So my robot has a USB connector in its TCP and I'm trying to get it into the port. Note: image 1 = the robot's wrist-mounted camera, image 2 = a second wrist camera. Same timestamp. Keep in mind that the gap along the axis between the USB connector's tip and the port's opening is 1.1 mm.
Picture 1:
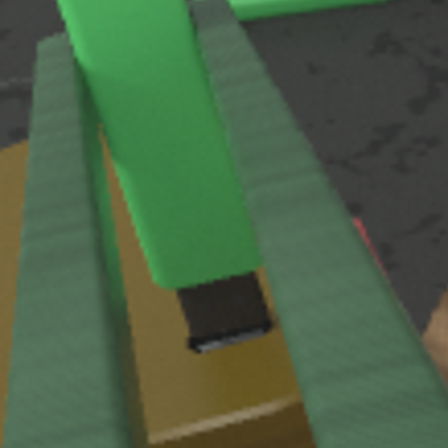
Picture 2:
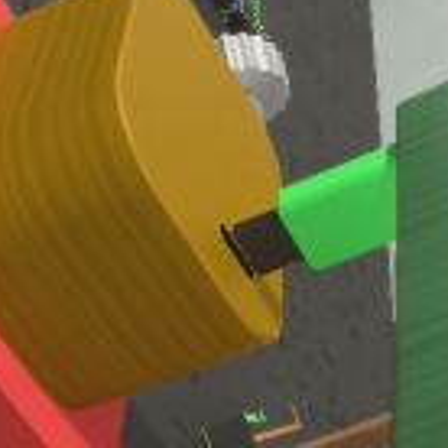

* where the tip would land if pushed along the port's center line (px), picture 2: (238, 254)
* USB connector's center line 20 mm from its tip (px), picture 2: (390, 193)
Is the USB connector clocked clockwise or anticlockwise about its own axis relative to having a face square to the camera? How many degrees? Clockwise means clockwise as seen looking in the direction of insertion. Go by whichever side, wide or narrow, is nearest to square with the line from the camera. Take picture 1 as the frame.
clockwise, 3°
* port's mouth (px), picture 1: (229, 333)
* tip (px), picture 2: (246, 251)
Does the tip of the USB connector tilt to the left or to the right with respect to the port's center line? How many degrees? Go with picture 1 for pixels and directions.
0°
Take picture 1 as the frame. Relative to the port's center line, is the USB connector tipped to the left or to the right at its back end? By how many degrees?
0°
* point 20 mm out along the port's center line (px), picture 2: (381, 191)
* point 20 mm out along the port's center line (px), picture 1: (170, 159)
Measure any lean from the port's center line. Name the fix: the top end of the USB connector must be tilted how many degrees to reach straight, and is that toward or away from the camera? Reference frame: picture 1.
2 degrees away from the camera
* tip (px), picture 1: (229, 323)
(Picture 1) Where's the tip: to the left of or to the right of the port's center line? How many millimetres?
right, 0.3 mm
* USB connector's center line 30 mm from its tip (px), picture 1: (143, 64)
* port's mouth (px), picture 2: (237, 252)
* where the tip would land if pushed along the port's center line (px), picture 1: (232, 332)
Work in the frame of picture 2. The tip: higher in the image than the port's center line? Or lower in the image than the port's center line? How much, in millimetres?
lower, 0.3 mm
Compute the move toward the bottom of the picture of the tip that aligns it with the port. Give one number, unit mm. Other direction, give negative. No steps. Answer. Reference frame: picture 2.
-0.3
